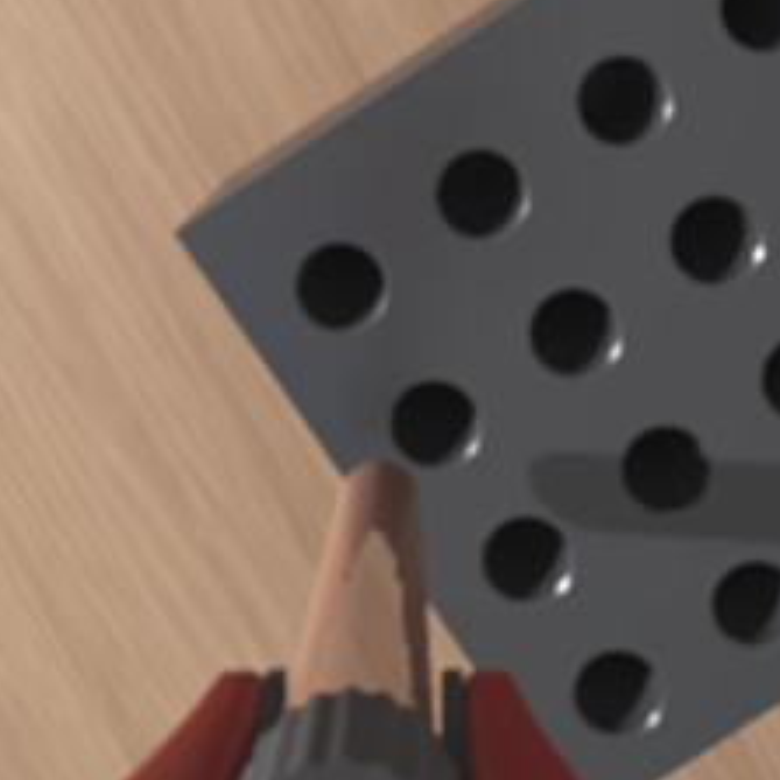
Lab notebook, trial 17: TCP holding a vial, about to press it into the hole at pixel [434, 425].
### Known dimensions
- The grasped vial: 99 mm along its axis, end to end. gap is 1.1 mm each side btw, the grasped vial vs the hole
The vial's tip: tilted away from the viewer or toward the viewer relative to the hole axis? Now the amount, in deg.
15 degrees away
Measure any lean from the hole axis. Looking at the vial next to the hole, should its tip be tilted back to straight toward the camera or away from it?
Its tip should be tilted back toward the camera.
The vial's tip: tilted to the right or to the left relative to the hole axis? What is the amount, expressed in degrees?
0 degrees
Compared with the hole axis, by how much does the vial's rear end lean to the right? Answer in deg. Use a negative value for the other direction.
0
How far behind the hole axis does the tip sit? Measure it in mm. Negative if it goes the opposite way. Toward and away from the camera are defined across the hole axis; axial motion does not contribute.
6.0
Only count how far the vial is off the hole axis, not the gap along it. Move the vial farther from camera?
No
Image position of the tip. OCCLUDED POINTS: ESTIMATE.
(380, 502)
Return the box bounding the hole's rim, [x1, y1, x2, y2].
[391, 382, 478, 468]
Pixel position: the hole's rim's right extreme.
(478, 426)
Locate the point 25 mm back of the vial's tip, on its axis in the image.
(375, 549)
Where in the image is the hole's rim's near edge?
(435, 382)
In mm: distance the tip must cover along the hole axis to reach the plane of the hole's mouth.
14.8 mm
